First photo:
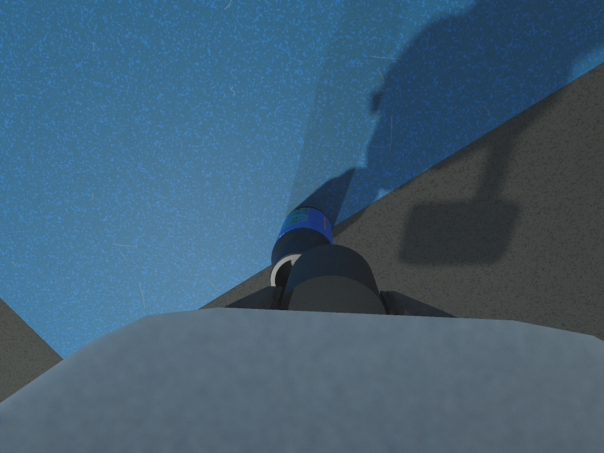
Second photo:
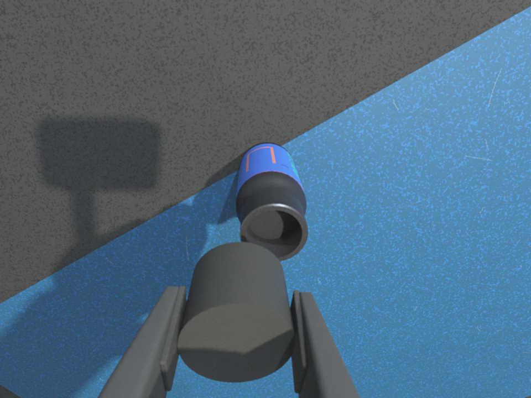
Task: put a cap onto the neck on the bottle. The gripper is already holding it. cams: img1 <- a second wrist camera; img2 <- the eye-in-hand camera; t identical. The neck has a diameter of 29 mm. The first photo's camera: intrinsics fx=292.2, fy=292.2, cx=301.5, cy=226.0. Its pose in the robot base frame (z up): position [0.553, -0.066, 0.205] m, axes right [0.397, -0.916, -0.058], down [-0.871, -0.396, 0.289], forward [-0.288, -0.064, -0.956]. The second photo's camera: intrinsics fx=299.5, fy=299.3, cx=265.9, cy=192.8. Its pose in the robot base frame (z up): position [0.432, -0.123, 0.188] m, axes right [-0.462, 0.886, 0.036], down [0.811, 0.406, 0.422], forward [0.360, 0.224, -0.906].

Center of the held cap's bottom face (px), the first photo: [330, 284]
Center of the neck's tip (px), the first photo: [299, 281]
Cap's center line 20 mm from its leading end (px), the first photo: [331, 311]
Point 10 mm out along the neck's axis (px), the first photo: [298, 292]
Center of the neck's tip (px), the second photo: [274, 235]
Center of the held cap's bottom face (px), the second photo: [239, 278]
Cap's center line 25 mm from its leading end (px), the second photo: [237, 336]
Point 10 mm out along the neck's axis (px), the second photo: [275, 249]
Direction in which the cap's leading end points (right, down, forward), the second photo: [-0.06, -0.44, 0.89]
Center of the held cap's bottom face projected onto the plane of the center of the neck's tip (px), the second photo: [241, 250]
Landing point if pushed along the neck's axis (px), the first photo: [329, 265]
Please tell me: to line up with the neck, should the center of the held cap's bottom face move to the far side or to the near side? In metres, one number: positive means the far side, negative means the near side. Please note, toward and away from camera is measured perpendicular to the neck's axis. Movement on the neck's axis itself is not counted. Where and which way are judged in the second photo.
-0.0076
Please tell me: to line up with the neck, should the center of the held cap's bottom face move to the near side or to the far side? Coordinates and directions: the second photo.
Near side
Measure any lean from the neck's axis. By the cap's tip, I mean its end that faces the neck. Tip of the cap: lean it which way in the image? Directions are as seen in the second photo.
Right
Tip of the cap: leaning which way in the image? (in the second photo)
Left
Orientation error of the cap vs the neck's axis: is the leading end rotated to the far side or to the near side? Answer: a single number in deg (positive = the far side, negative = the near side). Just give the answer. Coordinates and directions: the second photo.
-1
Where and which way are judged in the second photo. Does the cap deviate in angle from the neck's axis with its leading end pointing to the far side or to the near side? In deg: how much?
Near side, 1°
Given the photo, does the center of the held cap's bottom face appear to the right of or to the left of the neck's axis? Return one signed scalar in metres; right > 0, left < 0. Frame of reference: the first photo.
0.0134
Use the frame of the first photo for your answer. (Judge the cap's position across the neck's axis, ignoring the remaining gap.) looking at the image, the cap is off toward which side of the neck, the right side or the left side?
the right side
